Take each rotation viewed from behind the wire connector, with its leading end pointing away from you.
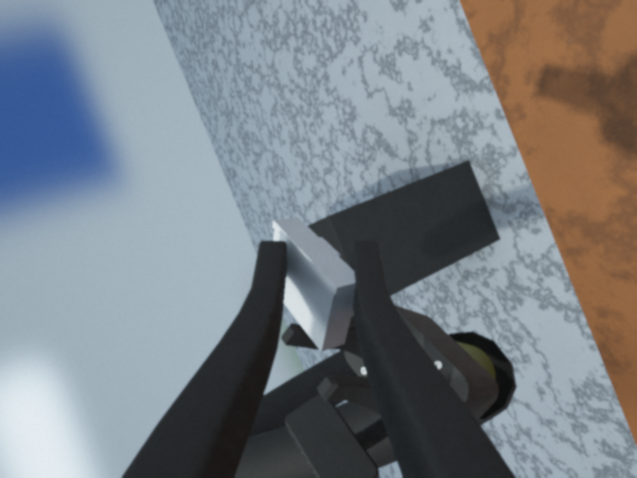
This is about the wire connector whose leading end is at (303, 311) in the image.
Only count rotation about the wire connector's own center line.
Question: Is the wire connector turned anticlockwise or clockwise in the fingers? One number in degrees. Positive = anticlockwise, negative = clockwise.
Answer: 32
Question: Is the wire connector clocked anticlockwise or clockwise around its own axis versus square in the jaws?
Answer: anticlockwise
